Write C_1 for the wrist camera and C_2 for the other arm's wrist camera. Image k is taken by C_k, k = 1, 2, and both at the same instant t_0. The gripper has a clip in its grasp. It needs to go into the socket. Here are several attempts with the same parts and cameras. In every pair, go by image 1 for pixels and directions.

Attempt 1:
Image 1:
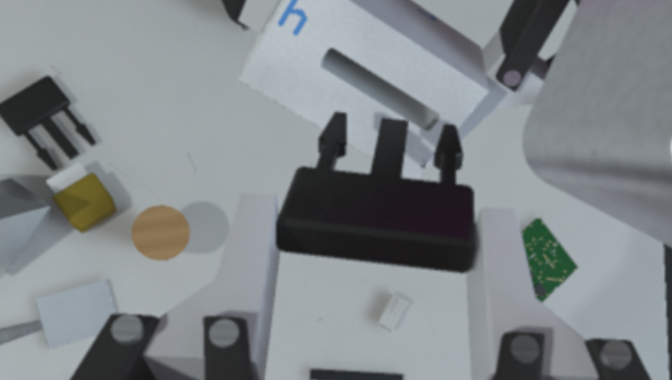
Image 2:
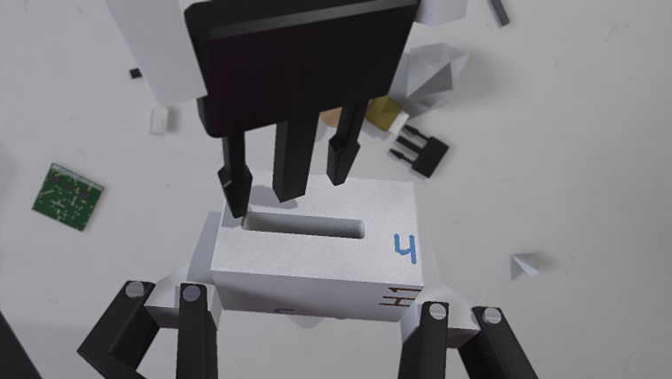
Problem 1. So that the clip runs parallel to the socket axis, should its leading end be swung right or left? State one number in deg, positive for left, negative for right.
3

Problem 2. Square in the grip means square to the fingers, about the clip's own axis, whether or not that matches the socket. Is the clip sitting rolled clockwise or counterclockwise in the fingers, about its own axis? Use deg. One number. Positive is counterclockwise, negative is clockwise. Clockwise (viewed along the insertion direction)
0

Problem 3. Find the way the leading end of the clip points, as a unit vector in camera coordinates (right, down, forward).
[0.09, -0.55, 0.83]

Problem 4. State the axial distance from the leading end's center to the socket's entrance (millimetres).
15.4 mm

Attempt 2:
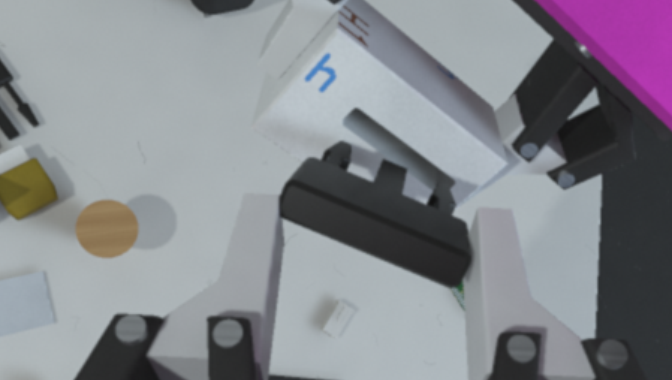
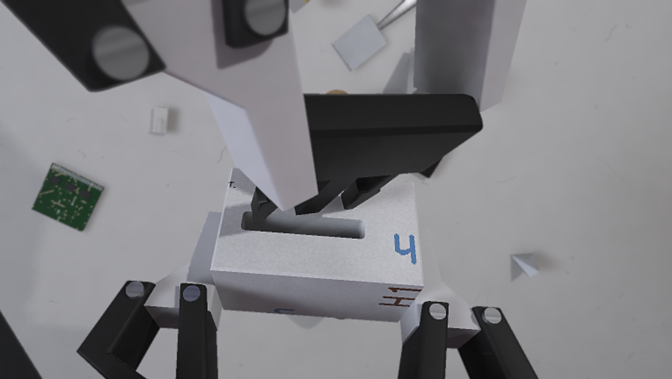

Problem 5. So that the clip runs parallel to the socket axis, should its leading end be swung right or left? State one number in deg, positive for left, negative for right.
4

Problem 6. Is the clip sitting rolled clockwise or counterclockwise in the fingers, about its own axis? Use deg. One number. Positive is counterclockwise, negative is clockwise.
-18

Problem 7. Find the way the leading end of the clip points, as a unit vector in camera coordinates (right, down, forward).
[0.08, -0.28, 0.96]

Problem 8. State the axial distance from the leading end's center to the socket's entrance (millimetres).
4.2 mm

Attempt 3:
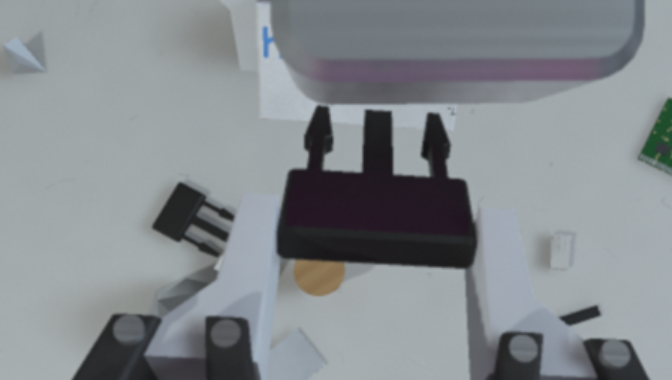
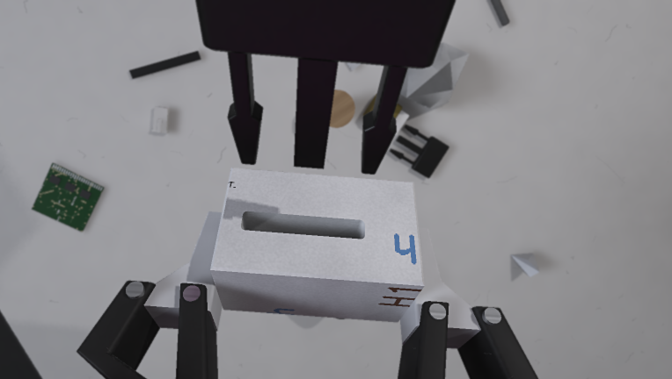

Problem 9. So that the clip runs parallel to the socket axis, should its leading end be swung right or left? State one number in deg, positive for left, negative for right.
0

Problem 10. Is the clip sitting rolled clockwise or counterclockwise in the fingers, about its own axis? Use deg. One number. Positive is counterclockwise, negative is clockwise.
0

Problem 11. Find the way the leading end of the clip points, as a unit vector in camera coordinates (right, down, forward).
[0.00, -0.60, 0.80]

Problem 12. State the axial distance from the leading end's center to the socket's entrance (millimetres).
27.7 mm

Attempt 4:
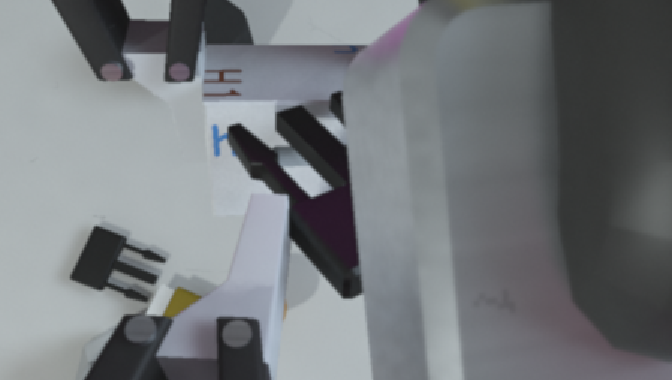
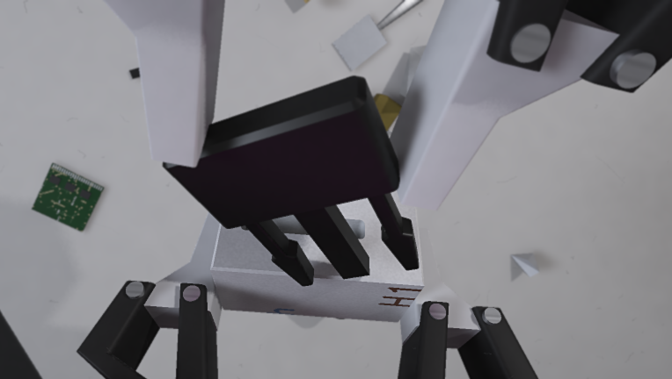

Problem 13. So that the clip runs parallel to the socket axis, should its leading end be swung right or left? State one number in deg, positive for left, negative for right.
-27

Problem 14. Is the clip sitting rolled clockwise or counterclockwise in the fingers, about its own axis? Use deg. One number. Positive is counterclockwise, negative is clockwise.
-2

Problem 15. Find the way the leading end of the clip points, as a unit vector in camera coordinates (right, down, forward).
[-0.60, -0.58, 0.55]

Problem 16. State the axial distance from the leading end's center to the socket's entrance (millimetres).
7.3 mm

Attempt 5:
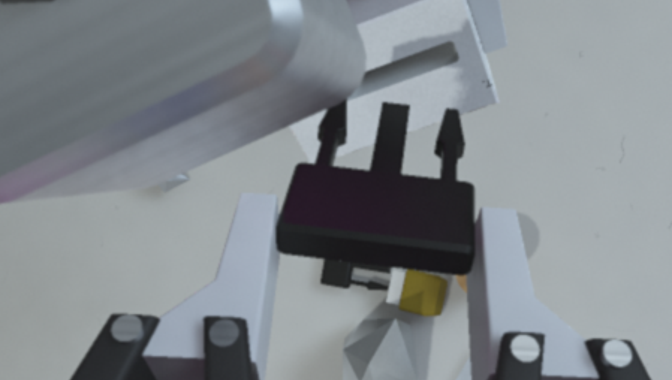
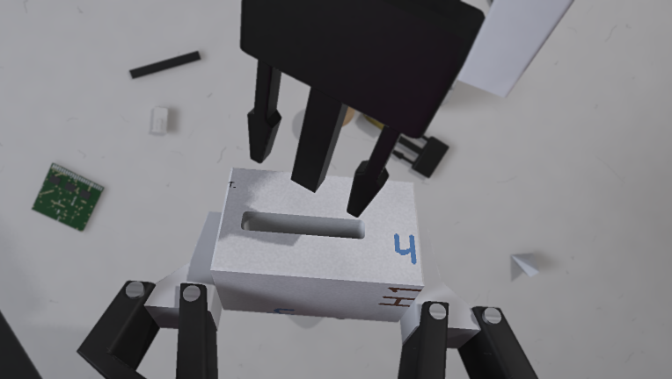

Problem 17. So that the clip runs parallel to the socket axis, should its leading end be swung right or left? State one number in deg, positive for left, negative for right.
6

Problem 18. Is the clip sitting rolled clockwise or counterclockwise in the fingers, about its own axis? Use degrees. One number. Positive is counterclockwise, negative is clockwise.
0

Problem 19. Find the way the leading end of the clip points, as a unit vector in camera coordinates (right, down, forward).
[0.10, -0.63, 0.77]

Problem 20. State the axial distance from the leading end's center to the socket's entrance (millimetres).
20.0 mm

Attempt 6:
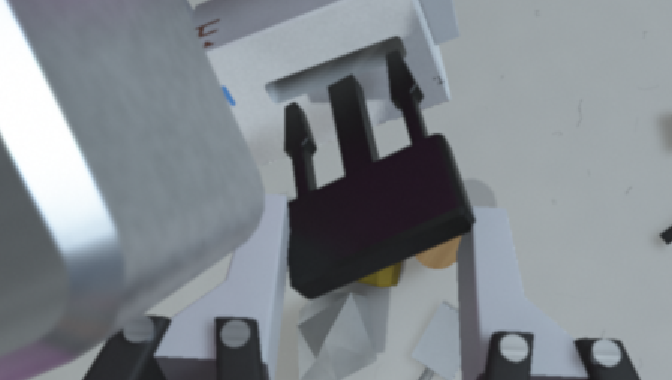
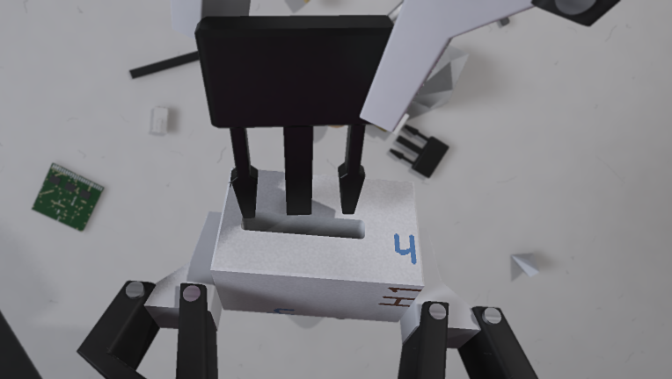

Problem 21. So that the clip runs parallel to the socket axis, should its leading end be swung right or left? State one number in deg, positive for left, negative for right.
-7

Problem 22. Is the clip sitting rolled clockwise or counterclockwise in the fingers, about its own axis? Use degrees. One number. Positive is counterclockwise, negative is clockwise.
30

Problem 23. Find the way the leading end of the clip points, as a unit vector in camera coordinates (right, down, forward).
[-0.18, -0.76, 0.62]

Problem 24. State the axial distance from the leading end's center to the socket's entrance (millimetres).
5.3 mm
